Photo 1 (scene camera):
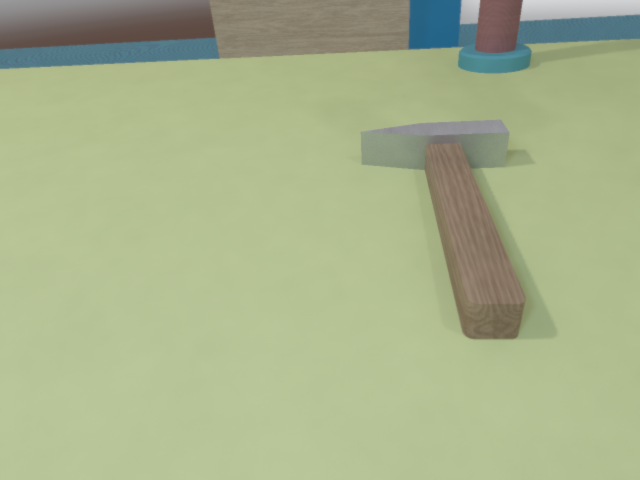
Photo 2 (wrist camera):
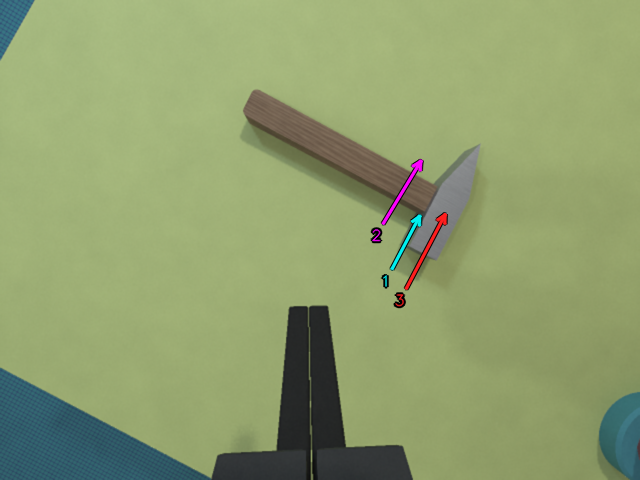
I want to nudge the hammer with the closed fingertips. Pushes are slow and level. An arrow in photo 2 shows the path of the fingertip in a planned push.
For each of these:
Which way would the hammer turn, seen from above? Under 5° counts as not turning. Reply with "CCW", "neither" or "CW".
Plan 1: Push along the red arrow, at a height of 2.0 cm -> CCW
